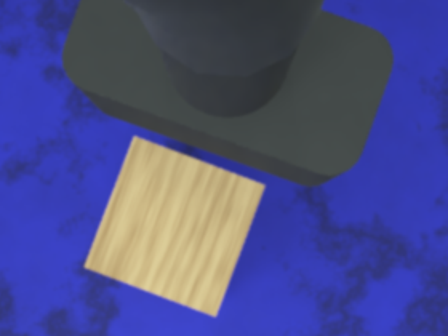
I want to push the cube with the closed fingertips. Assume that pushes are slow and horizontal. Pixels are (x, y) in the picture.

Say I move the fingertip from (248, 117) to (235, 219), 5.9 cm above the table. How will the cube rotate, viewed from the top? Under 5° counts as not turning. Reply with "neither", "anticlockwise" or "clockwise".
clockwise
